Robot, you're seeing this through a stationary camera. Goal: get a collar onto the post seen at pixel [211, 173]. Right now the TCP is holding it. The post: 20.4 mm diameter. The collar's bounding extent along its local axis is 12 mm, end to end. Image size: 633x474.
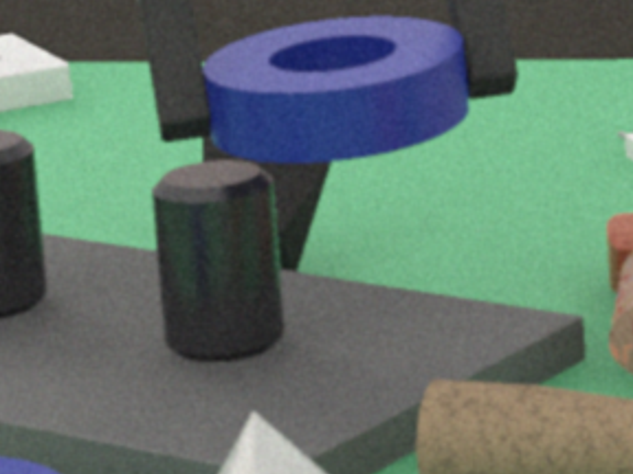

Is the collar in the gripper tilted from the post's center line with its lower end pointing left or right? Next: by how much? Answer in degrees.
right, 2°

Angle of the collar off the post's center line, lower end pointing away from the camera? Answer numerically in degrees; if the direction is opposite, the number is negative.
2

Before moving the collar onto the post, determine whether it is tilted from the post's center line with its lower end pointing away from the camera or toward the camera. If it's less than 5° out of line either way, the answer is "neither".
neither

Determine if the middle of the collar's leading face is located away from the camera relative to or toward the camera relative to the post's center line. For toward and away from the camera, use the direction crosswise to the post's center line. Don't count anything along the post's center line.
away

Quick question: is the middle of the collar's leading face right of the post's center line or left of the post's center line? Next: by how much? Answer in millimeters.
right, 22 mm
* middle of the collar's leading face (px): (340, 122)
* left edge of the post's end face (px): (162, 178)
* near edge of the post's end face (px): (211, 186)
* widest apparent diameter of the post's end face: 98 px
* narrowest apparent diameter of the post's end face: 26 px
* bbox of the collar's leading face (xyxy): [211, 84, 469, 163]
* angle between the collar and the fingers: 41°
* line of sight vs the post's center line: 75°
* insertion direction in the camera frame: [0.06, 0.98, 0.19]
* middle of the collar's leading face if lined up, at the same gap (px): (208, 137)
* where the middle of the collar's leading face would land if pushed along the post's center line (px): (343, 158)
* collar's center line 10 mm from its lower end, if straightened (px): (336, 65)
